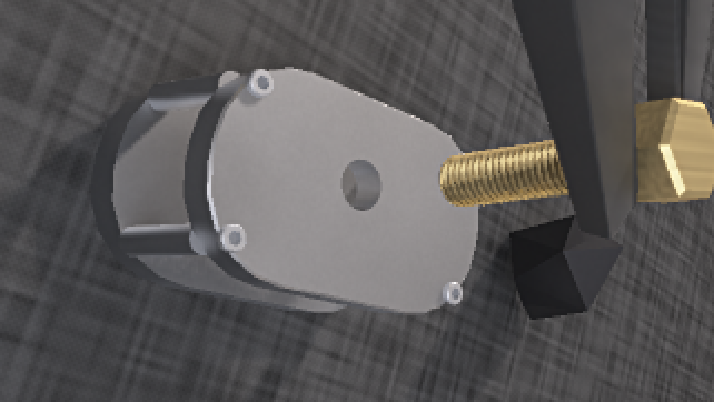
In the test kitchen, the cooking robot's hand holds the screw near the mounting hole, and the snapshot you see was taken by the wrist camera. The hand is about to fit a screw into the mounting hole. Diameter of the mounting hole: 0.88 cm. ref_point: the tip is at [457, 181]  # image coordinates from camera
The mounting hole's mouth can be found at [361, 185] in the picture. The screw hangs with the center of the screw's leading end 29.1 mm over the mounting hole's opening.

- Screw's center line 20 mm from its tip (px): [559, 167]
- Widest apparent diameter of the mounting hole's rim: 52 px
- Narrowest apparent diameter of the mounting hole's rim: 39 px
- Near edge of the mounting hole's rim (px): [341, 186]
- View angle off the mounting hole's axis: 43°
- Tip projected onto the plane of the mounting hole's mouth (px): [324, 190]
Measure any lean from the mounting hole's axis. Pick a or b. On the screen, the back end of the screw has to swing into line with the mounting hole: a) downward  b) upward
a
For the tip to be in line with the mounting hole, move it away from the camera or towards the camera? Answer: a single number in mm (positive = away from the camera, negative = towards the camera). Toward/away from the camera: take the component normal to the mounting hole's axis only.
8.0
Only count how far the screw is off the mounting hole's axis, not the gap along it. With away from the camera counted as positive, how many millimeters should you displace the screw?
8.0 mm
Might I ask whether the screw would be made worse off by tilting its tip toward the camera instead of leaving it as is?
No
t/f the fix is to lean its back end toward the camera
false
